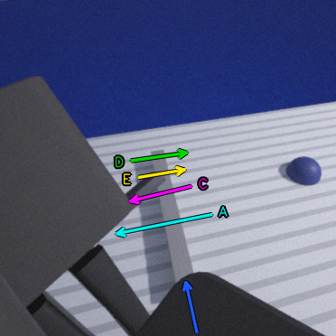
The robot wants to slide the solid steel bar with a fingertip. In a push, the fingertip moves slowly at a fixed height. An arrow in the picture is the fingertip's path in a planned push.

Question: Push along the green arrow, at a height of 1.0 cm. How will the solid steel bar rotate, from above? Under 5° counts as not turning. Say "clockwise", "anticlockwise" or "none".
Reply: clockwise
